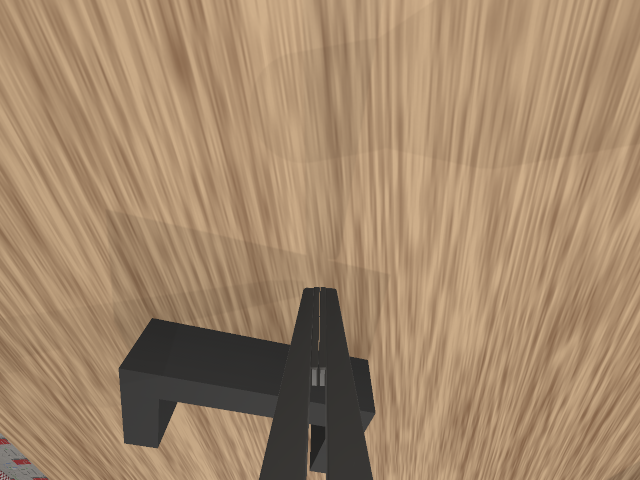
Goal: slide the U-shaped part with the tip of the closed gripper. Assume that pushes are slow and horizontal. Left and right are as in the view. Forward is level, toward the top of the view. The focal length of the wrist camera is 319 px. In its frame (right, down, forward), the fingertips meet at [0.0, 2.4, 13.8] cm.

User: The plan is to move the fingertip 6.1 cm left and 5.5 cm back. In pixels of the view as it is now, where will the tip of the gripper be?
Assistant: [202, 377]

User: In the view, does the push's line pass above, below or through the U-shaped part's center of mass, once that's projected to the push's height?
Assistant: Above it

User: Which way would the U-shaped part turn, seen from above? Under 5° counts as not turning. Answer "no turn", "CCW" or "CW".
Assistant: CCW

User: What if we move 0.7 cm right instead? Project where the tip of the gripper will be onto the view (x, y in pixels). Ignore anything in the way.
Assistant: [336, 294]

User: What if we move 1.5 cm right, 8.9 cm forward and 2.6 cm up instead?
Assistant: [386, 56]

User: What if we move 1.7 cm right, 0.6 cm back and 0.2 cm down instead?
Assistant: [359, 302]

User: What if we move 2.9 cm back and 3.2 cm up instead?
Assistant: [318, 406]
